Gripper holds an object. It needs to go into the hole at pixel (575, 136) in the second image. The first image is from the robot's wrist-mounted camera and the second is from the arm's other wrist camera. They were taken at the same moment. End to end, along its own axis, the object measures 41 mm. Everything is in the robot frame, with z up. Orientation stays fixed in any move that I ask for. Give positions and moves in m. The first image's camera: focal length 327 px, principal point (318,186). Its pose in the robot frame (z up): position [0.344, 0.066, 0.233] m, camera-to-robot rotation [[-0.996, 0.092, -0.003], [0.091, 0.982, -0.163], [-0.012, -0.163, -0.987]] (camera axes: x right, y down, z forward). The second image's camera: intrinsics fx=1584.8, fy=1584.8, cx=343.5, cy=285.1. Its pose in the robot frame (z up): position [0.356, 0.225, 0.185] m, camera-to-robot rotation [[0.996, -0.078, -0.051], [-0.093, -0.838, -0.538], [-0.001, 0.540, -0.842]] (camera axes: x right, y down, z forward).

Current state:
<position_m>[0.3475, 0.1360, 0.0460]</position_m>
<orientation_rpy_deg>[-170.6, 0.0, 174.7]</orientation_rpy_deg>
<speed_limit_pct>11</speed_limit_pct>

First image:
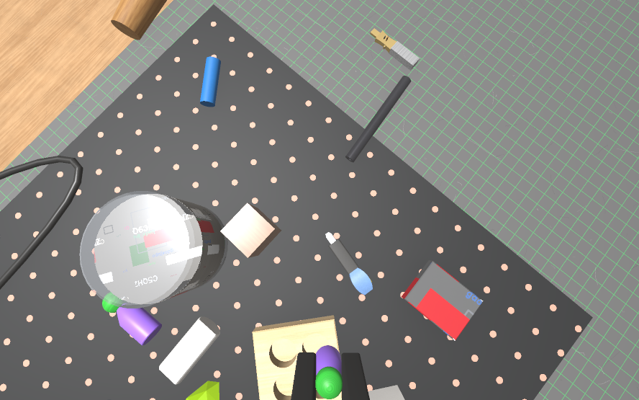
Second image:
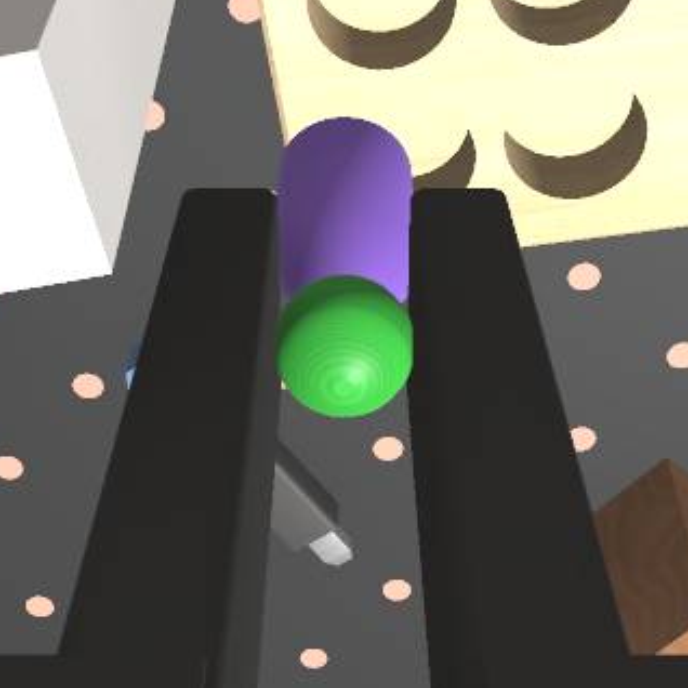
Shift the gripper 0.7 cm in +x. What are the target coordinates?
[0.3545, 0.1360, 0.0460]
